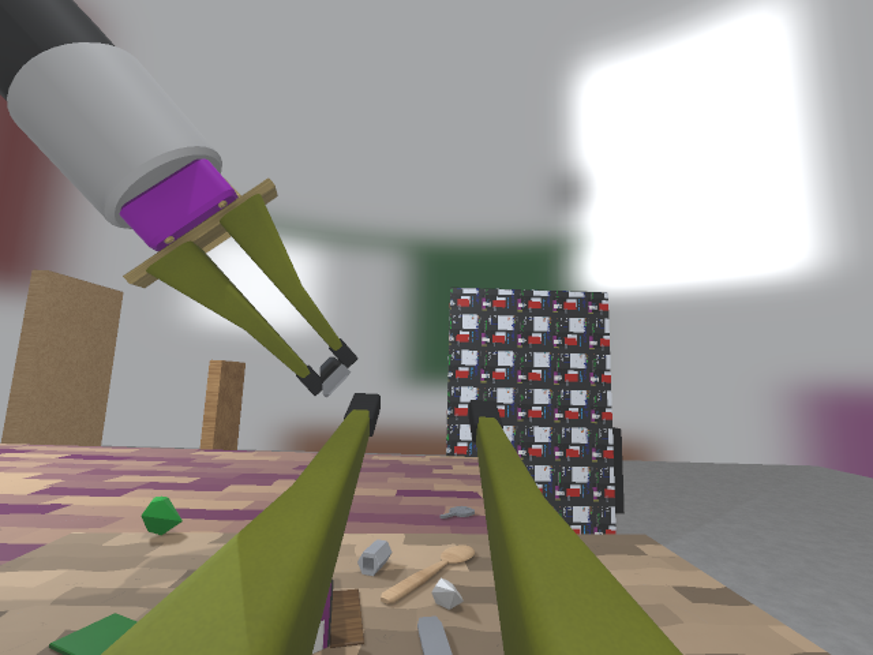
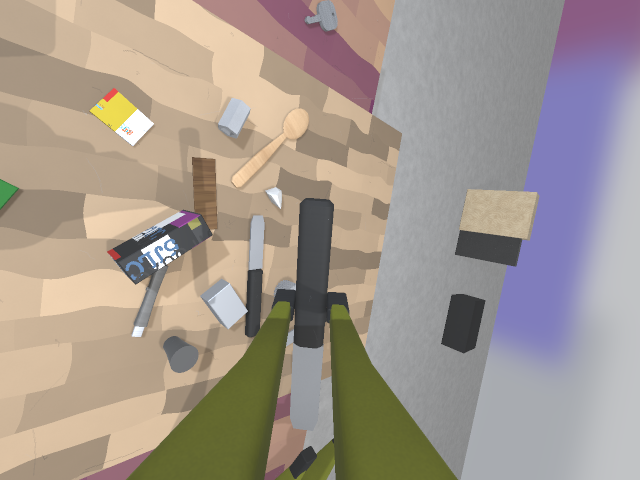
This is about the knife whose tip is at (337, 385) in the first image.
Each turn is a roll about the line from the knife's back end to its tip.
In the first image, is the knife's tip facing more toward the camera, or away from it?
Toward

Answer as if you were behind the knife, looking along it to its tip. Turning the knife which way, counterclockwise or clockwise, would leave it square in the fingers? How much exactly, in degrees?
Counterclockwise, 5 degrees
